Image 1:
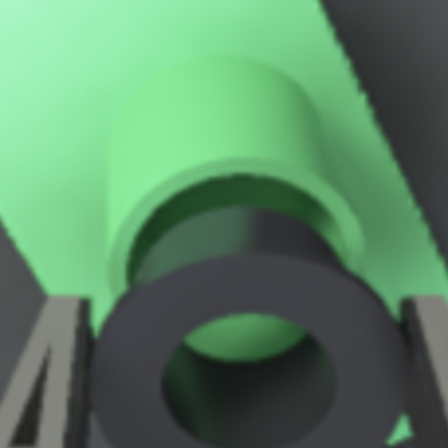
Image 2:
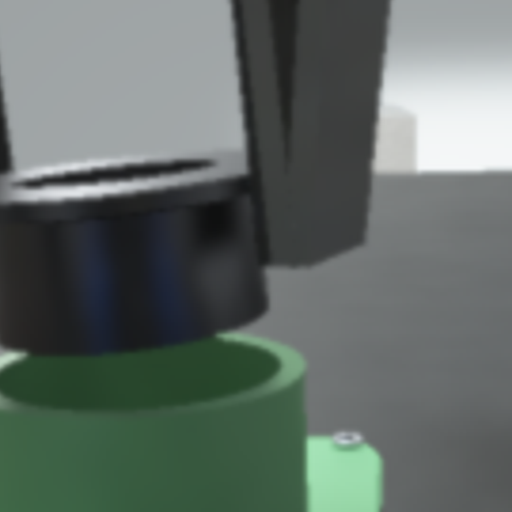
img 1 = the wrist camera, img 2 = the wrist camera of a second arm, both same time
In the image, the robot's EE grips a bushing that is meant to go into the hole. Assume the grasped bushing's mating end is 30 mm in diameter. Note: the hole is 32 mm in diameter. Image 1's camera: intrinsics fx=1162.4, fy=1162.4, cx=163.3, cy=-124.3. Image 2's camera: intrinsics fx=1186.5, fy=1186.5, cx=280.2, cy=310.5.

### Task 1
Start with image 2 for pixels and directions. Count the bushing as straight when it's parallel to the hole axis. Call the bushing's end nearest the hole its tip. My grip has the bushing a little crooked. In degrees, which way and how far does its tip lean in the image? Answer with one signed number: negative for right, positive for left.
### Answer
-4°
